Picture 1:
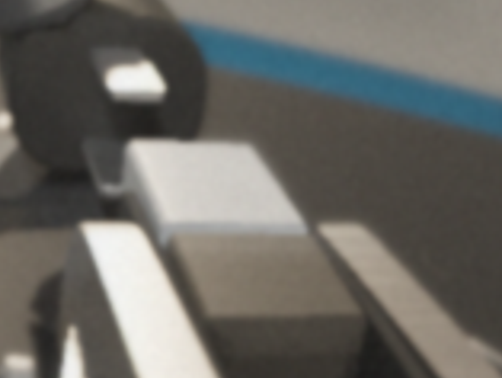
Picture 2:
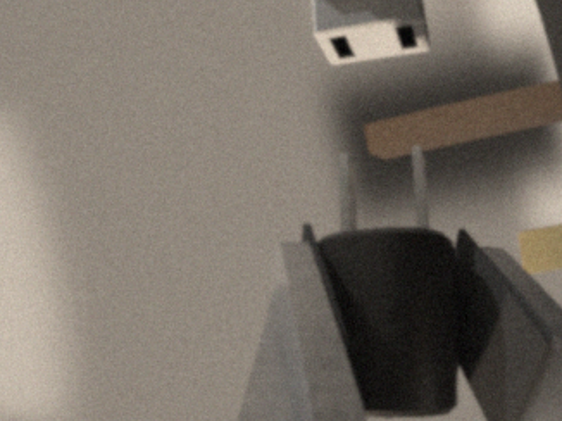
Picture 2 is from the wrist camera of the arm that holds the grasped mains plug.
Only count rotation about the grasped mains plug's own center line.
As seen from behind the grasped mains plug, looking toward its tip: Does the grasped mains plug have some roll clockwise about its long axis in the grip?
No
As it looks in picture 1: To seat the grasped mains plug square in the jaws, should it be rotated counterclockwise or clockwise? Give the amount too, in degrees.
Counterclockwise, 26.6°
